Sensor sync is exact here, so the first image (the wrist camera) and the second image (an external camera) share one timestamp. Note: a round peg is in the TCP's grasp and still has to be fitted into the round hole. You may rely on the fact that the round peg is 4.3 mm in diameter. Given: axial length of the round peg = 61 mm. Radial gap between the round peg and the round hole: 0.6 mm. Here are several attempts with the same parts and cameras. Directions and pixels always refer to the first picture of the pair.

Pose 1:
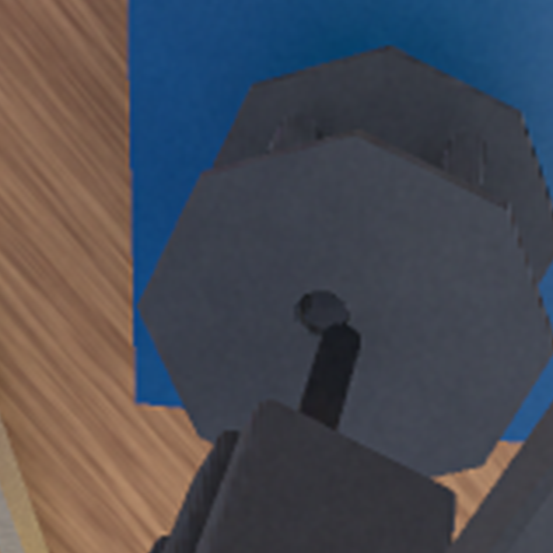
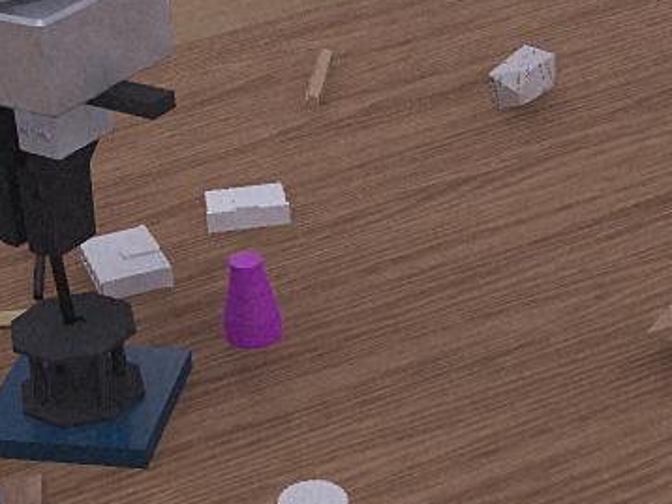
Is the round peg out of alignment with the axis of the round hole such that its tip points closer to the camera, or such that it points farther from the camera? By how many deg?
Closer, 4°
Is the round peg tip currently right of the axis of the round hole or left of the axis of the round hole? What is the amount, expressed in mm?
Right, 2.8 mm
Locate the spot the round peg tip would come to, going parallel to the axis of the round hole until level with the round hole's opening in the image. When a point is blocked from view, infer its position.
(343, 334)
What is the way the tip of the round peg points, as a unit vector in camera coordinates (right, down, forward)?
[0.06, -0.48, 0.88]

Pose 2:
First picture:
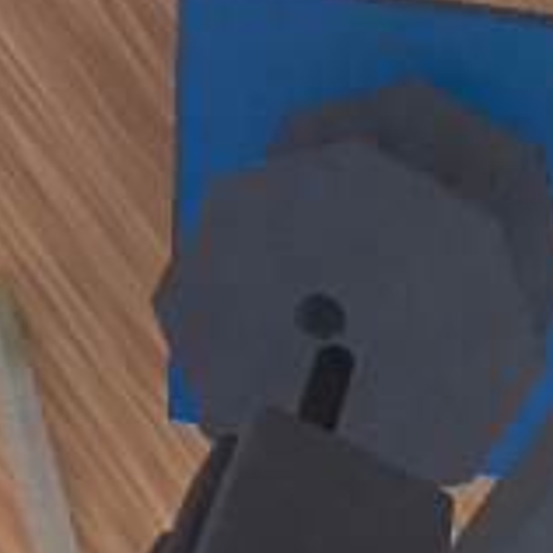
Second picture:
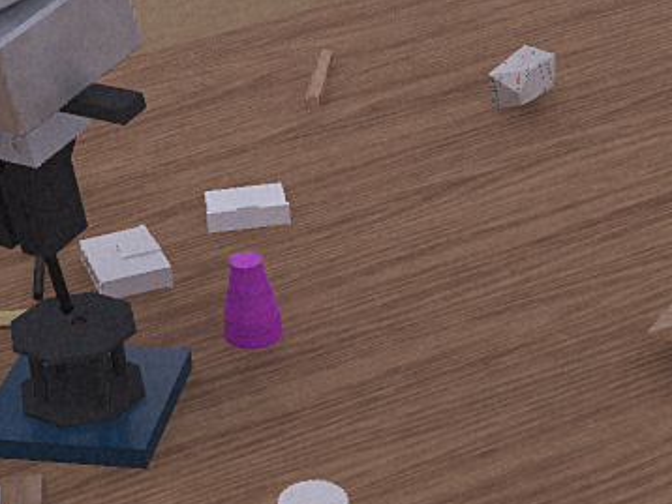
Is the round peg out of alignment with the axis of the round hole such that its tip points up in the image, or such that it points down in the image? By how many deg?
Up, 6°
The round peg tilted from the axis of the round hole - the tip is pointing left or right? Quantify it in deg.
Left, 7°
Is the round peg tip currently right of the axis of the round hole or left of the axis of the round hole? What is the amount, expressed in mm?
Right, 3.2 mm
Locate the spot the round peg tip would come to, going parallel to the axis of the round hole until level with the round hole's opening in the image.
(349, 337)
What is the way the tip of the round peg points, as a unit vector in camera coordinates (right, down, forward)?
[0.04, -0.42, 0.91]

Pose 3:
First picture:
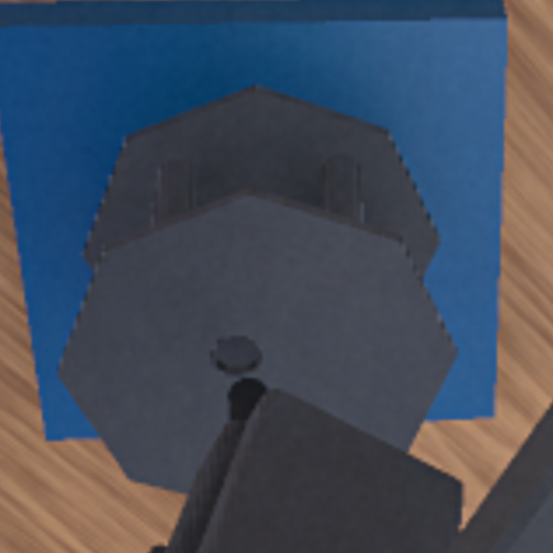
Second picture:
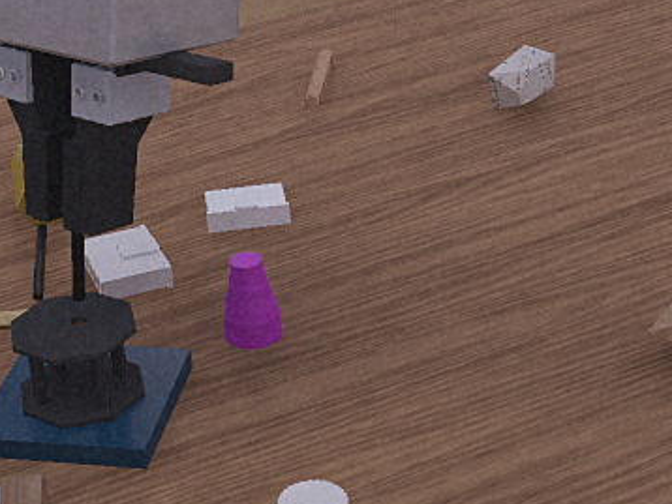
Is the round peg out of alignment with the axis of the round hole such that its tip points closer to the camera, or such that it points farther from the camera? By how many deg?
Farther, 9°
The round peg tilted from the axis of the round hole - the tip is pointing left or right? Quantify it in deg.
Left, 3°
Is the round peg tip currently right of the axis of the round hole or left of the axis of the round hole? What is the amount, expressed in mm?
Right, 1.5 mm
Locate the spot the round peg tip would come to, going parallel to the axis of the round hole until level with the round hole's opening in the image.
(250, 340)
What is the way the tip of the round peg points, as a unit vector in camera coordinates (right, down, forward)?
[-0.21, -0.37, 0.91]

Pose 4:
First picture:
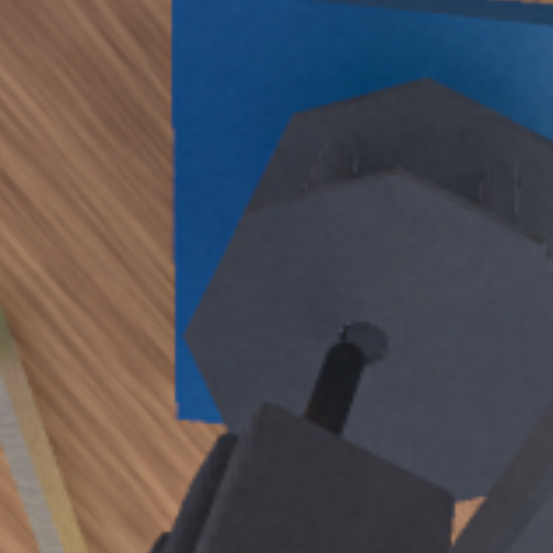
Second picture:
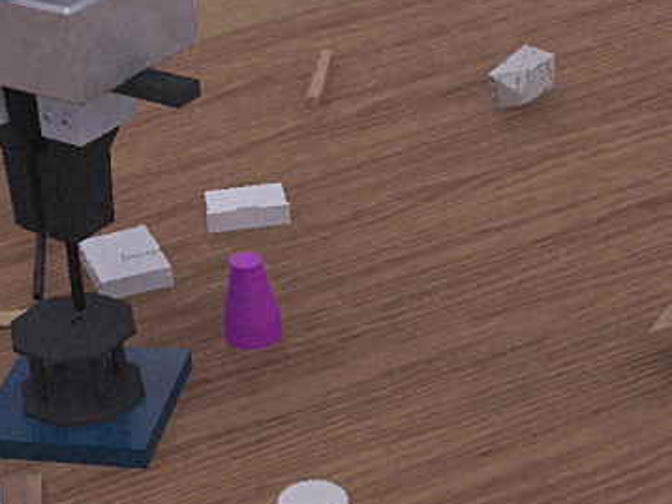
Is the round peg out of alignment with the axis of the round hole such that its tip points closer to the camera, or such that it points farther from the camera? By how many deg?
0°
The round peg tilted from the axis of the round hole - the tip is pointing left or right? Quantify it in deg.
Right, 2°
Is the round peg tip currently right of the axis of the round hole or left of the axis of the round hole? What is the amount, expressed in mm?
Left, 1.3 mm
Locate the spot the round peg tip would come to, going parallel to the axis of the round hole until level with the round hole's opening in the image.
(352, 337)
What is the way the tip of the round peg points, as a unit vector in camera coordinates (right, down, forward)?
[0.08, -0.43, 0.90]
